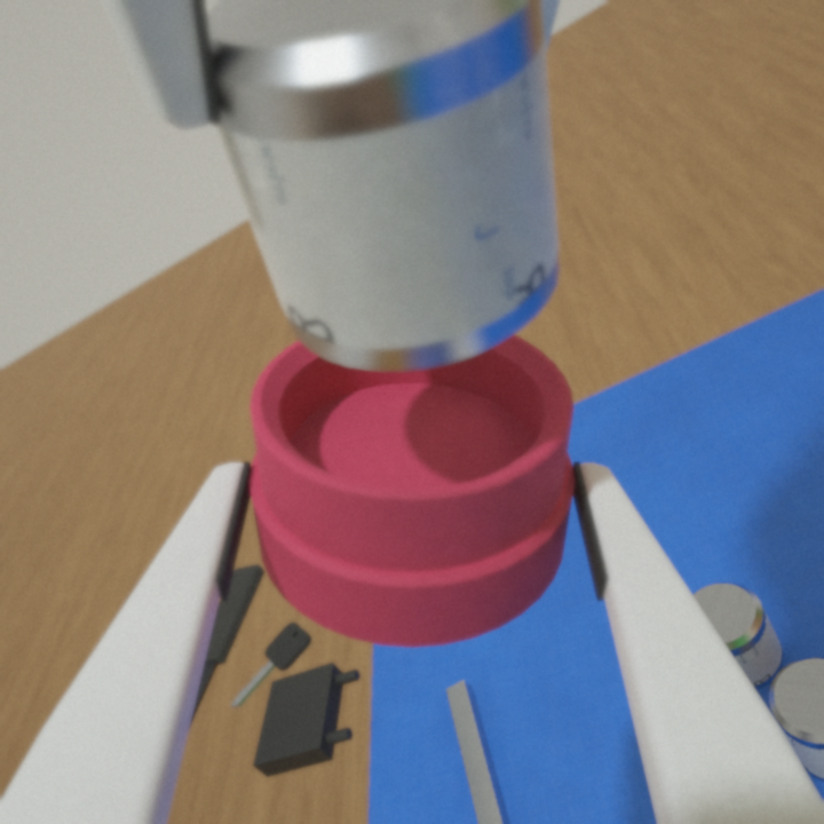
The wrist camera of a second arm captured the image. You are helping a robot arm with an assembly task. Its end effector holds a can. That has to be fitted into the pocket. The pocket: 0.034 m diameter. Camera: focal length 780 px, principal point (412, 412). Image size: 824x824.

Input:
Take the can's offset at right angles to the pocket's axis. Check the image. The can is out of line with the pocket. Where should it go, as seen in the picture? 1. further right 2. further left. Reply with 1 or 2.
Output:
2

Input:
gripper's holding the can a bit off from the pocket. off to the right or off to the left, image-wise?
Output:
to the right

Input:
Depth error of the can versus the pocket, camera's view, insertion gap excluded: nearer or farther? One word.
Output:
nearer

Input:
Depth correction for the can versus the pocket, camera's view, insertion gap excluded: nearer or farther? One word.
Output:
farther

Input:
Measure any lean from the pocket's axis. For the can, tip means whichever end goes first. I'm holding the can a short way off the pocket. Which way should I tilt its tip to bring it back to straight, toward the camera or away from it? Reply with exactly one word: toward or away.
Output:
toward

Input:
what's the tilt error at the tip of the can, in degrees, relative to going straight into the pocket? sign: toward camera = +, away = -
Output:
-8.1°

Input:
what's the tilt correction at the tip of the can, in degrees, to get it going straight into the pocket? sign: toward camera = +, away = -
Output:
+8.1°

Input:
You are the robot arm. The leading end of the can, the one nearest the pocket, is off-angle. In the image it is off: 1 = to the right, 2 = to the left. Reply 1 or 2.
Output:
1

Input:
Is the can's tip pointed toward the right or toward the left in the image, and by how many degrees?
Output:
Toward the right, 10.6°
